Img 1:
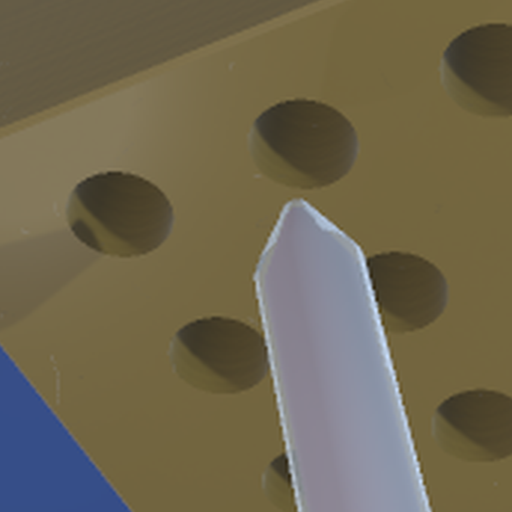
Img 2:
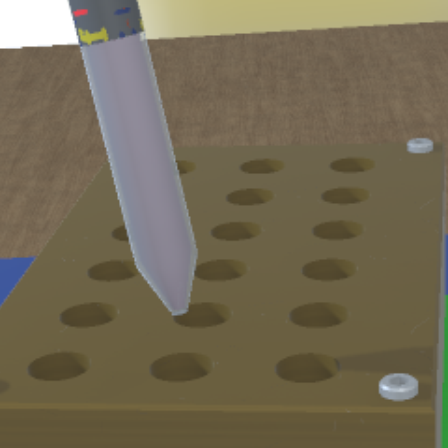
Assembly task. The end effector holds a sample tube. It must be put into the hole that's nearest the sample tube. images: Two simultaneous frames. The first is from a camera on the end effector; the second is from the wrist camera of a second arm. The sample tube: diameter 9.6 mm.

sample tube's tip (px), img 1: (296, 210)
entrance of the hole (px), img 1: (303, 144)
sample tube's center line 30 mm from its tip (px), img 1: (350, 451)
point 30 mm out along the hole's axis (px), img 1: (274, 360)
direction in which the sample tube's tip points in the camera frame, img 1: [-0.21, -0.56, 0.80]
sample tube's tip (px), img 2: (179, 312)
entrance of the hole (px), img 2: (181, 366)
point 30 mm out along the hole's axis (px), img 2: (165, 184)
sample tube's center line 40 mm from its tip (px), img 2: (115, 53)
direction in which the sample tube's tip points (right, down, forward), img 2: [0.22, 0.93, 0.29]
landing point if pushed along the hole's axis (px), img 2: (184, 364)
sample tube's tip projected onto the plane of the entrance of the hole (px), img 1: (304, 152)
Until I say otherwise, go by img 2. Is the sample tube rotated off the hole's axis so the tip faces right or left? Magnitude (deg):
right, 8.4 deg
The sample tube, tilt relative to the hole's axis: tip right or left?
right
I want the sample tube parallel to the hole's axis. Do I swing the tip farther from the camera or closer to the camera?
farther
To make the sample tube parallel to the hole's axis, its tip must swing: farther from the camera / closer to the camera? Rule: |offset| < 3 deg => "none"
farther
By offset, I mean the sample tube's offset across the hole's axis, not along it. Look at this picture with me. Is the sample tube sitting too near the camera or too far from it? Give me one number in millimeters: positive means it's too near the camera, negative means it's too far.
-1 mm
